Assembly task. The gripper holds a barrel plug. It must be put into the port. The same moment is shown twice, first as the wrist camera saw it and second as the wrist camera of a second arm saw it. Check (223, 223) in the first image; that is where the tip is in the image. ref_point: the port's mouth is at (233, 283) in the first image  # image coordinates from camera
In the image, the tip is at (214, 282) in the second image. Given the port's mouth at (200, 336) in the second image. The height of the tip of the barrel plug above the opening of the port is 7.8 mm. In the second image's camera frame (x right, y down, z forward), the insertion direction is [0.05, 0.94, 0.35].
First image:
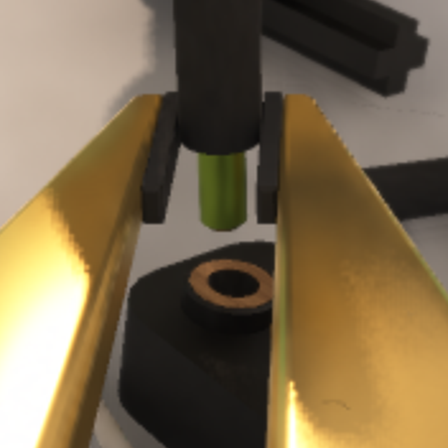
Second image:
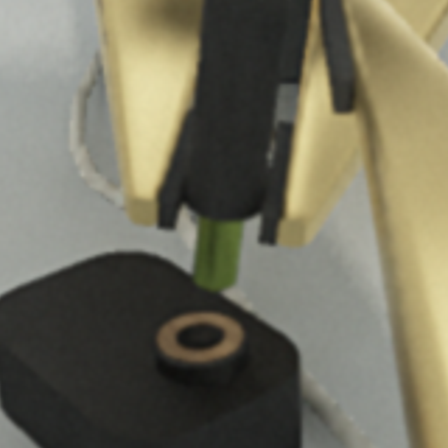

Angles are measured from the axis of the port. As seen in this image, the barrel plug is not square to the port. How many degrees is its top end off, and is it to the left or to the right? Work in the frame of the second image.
8.6 degrees, to the right
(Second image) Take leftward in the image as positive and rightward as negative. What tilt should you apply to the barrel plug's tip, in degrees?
-8.6°
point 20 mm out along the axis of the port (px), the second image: (189, 191)
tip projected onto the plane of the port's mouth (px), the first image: (215, 281)
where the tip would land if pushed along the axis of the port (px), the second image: (217, 337)
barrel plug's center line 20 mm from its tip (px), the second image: (231, 131)
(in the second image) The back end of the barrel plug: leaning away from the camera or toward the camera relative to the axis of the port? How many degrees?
1.4 degrees toward
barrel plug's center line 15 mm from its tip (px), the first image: (219, 104)
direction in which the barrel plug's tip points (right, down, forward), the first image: [0.00, 0.91, 0.42]
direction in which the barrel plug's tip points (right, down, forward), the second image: [-0.10, 0.93, 0.36]
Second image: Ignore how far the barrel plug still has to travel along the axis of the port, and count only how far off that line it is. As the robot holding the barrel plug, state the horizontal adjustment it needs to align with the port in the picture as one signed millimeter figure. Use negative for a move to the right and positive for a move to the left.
+2.1 mm
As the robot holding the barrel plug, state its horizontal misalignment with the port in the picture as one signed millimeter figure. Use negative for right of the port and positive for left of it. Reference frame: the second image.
-2.1 mm
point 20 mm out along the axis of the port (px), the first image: (256, 130)
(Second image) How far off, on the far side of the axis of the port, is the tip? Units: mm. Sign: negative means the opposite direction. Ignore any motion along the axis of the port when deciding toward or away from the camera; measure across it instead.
-0.3
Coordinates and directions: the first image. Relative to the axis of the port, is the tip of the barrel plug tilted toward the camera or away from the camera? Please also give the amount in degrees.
0.2 degrees away
